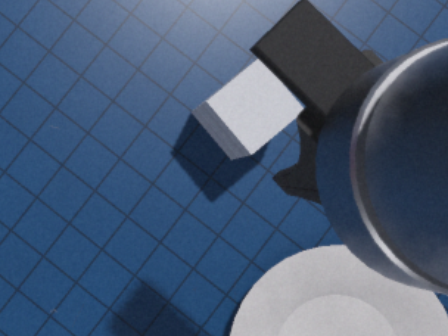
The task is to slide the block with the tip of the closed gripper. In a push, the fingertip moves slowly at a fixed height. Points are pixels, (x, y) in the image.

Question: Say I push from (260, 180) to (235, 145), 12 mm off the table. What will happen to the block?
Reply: It slides, and turns clockwise by about 20° (seen from above).
